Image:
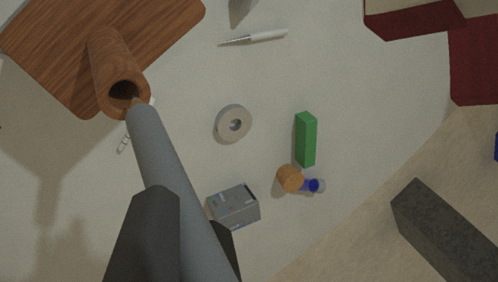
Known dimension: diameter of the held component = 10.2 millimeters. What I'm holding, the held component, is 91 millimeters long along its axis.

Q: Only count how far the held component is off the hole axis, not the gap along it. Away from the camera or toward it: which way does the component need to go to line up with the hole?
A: away
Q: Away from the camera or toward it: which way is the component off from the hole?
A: toward
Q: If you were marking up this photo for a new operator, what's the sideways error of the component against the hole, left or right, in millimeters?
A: Right, 2.9 mm
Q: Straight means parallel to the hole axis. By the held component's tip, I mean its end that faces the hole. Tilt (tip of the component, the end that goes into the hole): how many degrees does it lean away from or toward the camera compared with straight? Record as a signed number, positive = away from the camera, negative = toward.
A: -2°
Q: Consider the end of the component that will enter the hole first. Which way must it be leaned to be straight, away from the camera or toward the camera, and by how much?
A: Away from the camera, 2°
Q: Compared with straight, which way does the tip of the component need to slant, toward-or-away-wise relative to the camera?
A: Away from the camera
